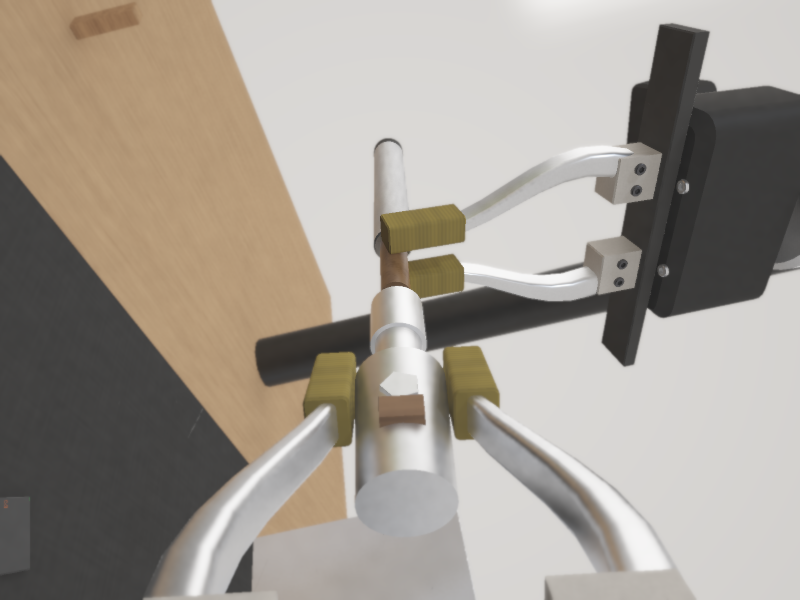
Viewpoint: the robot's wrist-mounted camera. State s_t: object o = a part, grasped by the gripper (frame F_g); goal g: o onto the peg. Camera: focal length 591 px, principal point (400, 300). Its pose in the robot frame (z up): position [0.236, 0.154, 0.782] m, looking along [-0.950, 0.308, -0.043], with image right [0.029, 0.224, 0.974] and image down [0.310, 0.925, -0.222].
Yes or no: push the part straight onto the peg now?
Yes. It's lined up and straight, so guide it straight on.
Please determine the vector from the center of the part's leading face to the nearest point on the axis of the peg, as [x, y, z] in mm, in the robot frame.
[0.0, 0.0, 0.0]
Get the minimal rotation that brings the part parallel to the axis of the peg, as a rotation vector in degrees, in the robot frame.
[0, 0, 0]
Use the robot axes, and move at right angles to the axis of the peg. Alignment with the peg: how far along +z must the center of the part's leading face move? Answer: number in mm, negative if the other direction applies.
0.0
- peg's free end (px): (395, 294)
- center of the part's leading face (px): (396, 307)
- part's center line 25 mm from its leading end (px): (399, 358)
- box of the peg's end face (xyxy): [380, 281, 411, 307]
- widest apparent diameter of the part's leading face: 51 px
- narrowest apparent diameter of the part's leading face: 42 px
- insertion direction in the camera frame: [-0.03, -0.55, 0.84]
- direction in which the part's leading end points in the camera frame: [-0.03, -0.55, 0.84]
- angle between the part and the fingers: 16.6°
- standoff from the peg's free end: 7.3 mm
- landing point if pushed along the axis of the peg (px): (395, 294)
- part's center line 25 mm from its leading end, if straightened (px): (399, 358)
